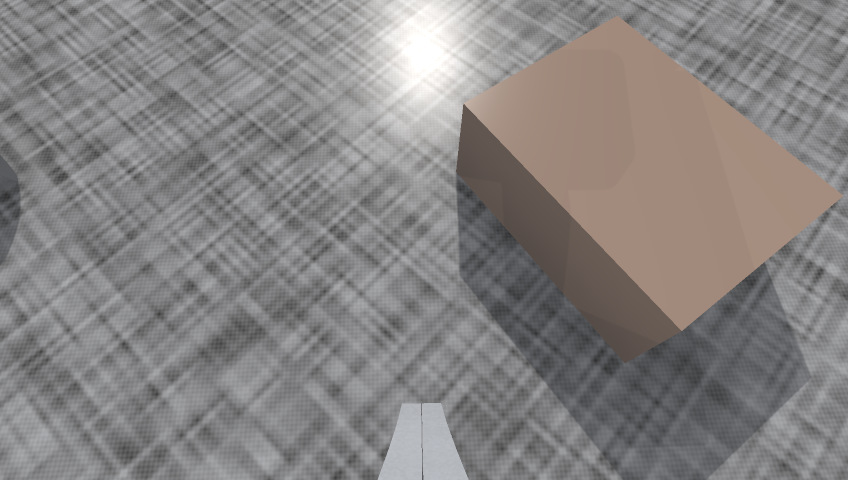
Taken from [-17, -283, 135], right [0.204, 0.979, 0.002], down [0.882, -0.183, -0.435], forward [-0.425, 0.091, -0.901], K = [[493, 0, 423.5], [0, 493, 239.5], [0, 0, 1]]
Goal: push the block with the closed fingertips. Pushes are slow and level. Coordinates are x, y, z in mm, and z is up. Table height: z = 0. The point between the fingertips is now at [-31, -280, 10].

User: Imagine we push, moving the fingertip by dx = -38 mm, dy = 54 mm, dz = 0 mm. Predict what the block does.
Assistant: It slides along with almost no turn.
